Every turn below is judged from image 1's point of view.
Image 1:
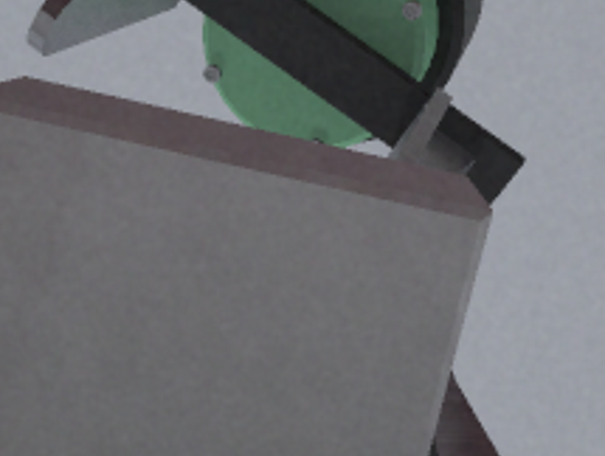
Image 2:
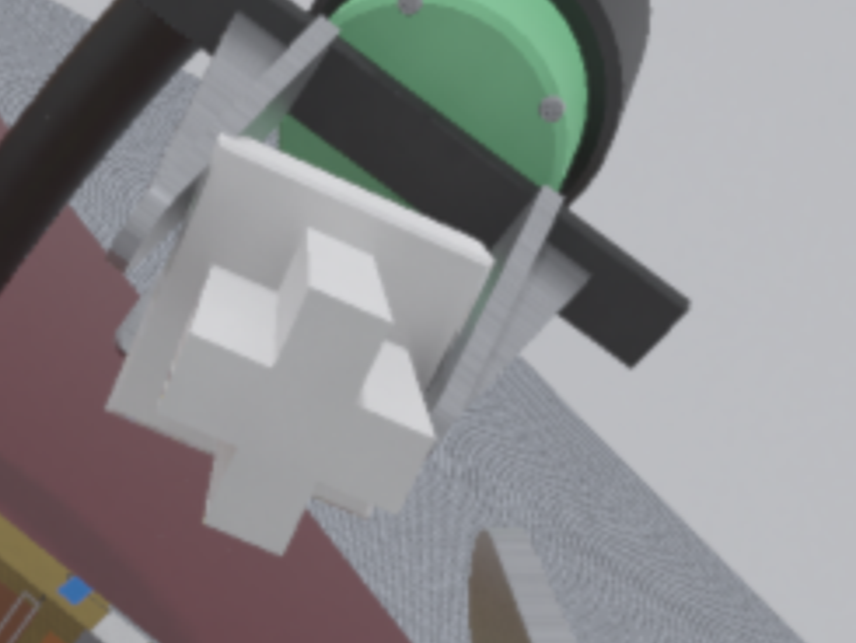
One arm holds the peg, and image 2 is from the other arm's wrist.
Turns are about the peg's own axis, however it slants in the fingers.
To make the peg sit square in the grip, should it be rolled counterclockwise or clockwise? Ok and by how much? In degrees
12 degrees counterclockwise
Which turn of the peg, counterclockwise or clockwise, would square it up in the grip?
counterclockwise
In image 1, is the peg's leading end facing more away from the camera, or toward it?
away
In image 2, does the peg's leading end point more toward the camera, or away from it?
toward
